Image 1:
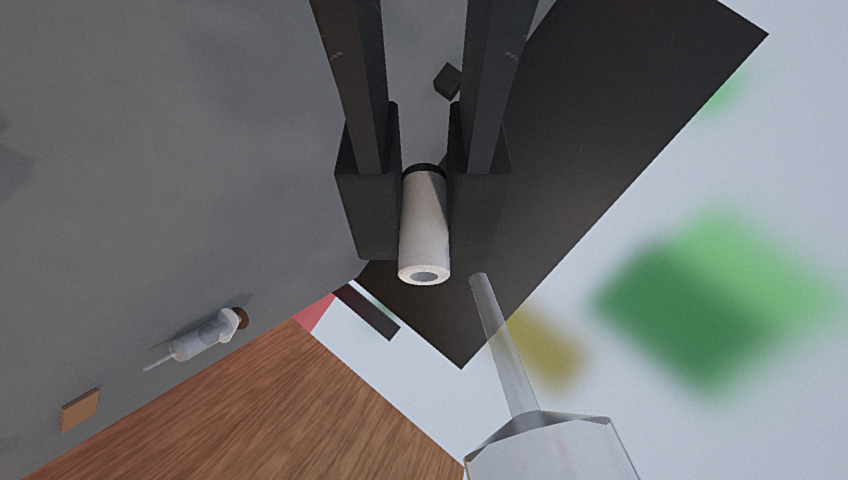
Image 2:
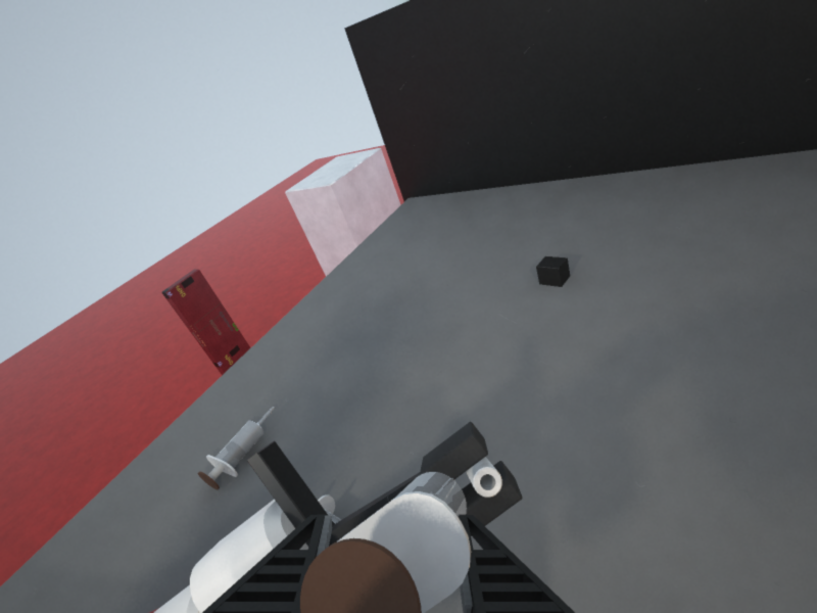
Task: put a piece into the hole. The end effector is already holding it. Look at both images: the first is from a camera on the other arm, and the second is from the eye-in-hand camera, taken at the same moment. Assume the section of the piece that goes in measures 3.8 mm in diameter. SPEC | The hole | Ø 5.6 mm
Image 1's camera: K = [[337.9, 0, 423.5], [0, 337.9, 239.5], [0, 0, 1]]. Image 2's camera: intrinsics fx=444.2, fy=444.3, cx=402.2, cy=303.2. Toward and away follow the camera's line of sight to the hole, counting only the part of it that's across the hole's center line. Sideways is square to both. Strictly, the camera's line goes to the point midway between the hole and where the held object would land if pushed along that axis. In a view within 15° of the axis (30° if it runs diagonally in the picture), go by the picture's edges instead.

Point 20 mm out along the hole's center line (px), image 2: (500, 500)
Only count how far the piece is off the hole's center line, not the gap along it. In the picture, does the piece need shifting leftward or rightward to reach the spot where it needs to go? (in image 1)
It needs shifting leftward.
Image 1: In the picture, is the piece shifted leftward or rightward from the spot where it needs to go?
It's shifted rightward.
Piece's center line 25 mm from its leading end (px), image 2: (435, 504)
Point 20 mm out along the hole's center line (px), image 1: (423, 385)
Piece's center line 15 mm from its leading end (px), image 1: (508, 365)
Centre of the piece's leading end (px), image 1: (477, 277)
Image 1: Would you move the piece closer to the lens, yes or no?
No
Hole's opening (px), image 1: (423, 276)
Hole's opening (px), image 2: (487, 482)
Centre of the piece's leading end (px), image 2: (451, 482)
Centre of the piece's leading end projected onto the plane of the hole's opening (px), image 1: (475, 256)
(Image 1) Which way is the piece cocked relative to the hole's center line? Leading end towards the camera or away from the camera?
Away
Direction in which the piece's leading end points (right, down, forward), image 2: [0.30, 0.12, 0.95]
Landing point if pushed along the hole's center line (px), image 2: (450, 479)
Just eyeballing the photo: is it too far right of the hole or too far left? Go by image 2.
It's too far left.
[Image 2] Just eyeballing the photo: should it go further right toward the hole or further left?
It should go further right.
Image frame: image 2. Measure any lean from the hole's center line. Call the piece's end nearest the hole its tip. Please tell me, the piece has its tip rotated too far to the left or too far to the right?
Too far to the right.
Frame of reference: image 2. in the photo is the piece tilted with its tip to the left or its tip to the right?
right
